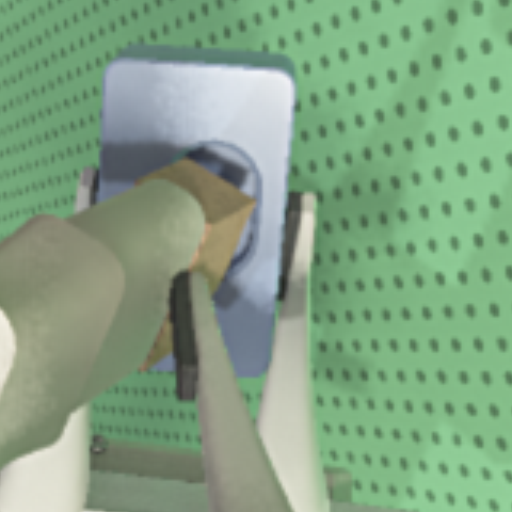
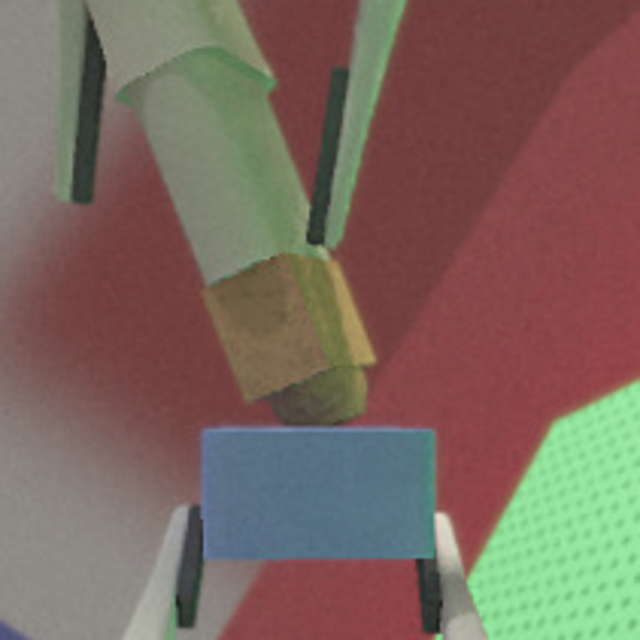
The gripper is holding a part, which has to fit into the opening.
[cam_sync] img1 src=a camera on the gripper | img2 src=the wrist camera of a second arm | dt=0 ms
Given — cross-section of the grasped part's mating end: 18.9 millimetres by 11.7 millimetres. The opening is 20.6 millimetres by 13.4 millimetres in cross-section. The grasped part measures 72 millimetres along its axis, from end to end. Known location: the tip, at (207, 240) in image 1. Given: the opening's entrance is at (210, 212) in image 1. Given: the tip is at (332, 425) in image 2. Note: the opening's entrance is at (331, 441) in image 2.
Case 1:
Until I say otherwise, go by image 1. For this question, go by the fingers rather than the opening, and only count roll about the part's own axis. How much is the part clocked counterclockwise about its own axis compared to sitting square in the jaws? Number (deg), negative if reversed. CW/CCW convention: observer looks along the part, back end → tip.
-21

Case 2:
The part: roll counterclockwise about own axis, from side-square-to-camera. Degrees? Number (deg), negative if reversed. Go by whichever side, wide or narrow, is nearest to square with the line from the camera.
32

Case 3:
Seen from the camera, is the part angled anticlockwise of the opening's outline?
No

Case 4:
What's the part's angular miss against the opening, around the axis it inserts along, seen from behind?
21 degrees clockwise

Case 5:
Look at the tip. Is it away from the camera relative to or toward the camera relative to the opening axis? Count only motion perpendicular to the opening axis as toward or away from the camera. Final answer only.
away

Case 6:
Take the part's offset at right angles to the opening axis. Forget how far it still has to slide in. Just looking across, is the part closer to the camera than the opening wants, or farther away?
farther away
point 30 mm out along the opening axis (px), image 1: (196, 270)
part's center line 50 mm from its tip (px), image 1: (34, 339)
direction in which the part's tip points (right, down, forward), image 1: [0.47, -0.33, 0.82]
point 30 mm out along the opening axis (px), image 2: (330, 228)
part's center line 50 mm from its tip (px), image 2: (195, 78)
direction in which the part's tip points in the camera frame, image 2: [0.37, 0.92, 0.12]
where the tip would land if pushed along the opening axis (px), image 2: (332, 440)
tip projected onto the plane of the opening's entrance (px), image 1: (208, 236)
